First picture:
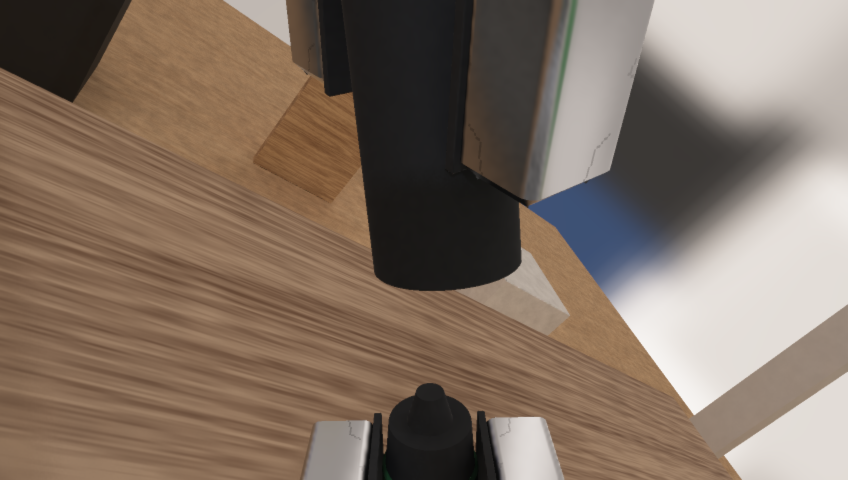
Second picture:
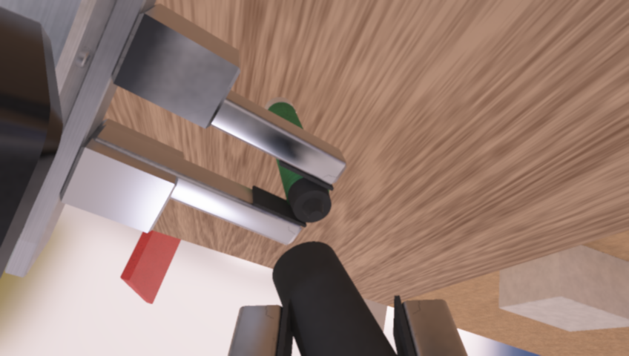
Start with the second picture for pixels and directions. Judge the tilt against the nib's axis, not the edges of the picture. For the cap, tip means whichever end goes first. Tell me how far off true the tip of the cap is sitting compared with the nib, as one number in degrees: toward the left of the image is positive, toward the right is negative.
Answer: 8.3°
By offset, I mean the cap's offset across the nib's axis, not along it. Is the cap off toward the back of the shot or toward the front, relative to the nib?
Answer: Toward the front
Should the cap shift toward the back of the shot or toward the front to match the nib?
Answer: Toward the back
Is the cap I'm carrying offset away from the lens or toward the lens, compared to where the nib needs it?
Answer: It's offset toward the lens.
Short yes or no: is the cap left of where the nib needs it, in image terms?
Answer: Yes
